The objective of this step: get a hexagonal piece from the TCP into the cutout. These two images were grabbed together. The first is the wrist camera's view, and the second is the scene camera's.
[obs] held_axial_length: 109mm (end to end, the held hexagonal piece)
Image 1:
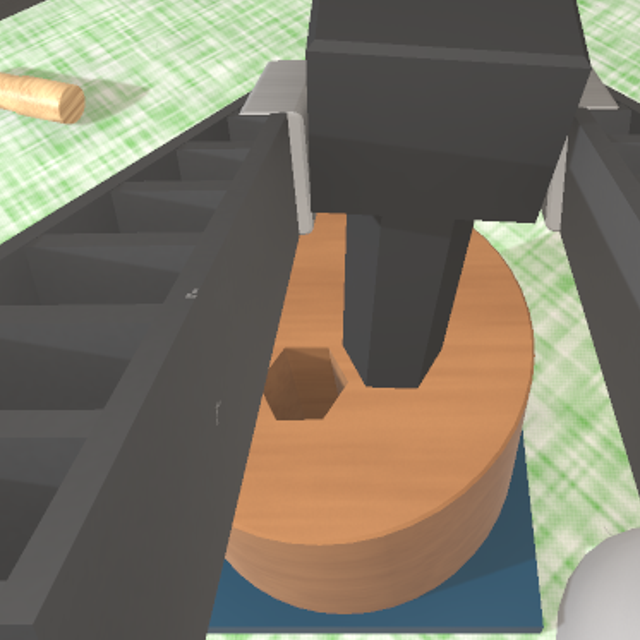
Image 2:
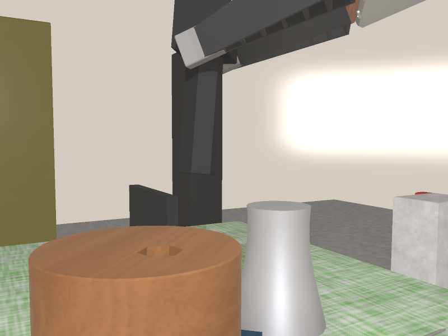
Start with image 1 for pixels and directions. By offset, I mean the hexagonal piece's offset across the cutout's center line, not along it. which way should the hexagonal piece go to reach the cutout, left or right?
left
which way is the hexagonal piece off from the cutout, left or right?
right
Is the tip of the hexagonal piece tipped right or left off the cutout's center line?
Left
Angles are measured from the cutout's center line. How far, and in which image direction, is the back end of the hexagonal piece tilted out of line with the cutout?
5° to the right
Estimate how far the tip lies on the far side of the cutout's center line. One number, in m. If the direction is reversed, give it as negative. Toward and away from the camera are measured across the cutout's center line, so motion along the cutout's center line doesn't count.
-0.019
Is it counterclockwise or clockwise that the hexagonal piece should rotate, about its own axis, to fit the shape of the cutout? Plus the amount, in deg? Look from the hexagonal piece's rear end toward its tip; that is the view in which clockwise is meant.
0°
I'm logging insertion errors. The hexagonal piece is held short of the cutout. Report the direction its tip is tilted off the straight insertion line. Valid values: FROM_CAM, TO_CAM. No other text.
FROM_CAM
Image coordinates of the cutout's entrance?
(303, 382)
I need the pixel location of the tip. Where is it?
(392, 348)
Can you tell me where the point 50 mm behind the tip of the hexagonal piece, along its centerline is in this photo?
(409, 229)
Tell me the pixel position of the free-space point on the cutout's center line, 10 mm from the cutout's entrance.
(298, 366)
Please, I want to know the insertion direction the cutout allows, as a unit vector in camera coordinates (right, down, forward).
[0.03, 0.66, 0.75]
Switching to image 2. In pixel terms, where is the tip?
(196, 173)
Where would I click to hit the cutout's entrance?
(160, 251)
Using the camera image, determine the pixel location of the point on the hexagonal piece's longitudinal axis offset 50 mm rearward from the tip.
(202, 96)
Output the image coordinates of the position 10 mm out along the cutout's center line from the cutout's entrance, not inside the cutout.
(160, 234)
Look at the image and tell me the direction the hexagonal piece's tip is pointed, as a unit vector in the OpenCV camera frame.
[-0.07, 1.00, -0.02]
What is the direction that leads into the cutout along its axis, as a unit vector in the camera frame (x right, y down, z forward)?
[0.00, 1.00, 0.07]
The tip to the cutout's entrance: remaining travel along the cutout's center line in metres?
0.044 m
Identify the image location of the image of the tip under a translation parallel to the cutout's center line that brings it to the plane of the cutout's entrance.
(197, 241)
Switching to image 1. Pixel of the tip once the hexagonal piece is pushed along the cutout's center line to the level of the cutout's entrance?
(397, 424)
